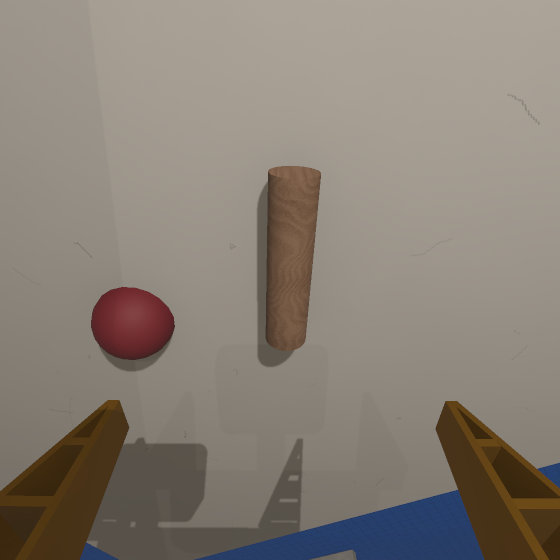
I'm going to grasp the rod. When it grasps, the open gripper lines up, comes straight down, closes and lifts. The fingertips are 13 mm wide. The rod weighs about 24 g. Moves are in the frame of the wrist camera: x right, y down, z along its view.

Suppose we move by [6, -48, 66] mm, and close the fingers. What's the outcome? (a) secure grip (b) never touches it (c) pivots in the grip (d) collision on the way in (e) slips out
a

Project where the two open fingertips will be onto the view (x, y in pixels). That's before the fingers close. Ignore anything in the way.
[195, 269] and [391, 269]

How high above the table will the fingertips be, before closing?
12 mm
